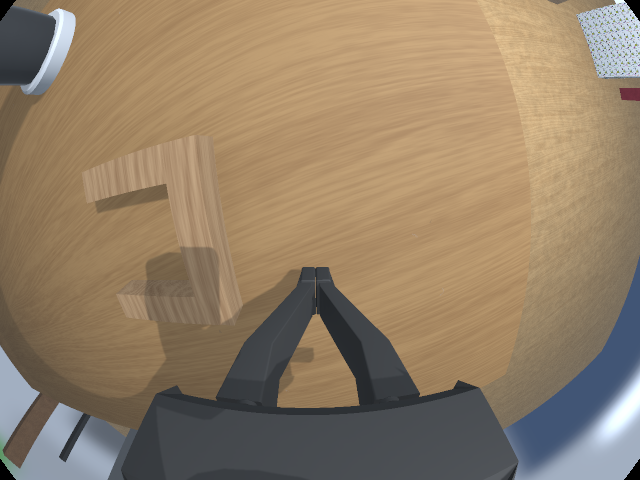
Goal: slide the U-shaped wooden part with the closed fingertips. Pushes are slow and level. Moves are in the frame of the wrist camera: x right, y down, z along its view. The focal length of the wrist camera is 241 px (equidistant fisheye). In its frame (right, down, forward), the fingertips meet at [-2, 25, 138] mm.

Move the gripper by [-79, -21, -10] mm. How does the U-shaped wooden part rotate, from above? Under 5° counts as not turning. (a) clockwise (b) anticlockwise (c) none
c

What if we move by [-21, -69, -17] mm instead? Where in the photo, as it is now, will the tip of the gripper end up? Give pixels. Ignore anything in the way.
[275, 157]
